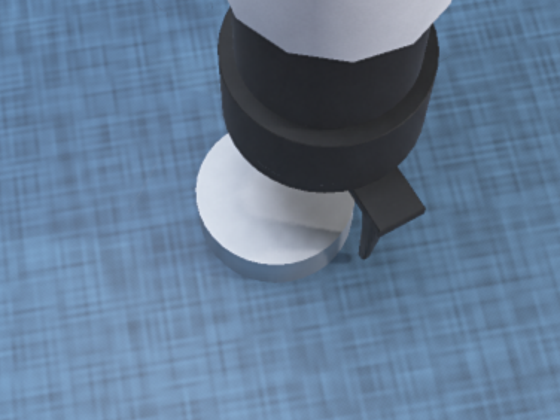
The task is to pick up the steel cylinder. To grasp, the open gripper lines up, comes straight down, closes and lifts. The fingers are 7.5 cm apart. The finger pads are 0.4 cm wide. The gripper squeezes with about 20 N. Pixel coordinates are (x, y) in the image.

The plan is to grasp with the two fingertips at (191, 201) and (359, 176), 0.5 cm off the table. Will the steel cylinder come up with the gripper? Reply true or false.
true
